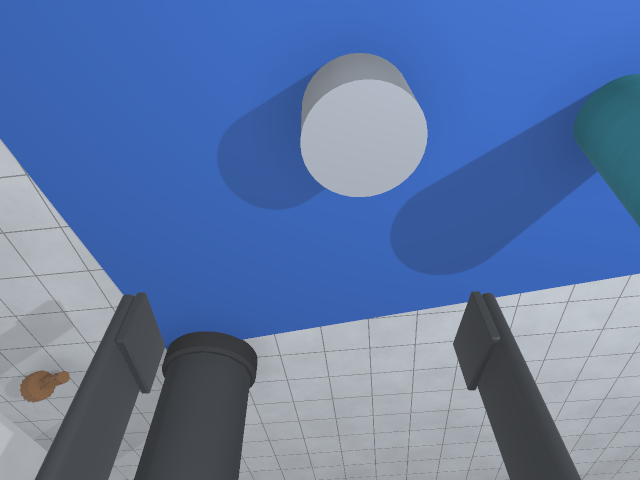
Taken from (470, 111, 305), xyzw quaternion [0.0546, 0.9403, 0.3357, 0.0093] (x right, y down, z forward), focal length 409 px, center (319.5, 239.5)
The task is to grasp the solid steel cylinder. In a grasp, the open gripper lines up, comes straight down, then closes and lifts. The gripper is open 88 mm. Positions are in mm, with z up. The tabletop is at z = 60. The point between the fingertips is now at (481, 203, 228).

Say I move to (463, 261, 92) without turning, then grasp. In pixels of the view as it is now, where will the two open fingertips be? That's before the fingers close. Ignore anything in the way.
(281, 208) and (419, 208)

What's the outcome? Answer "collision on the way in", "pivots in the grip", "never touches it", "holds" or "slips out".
never touches it

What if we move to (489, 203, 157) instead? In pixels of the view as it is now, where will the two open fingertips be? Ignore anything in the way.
(187, 190) and (394, 190)

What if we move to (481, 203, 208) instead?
(174, 272) and (444, 272)

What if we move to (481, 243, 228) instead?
(198, 394) and (448, 391)

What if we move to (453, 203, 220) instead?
(256, 292) and (548, 291)

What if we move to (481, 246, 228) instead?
(200, 398) and (448, 396)

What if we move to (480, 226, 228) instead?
(187, 366) and (457, 364)

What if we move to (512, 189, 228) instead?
(27, 297) and (352, 296)
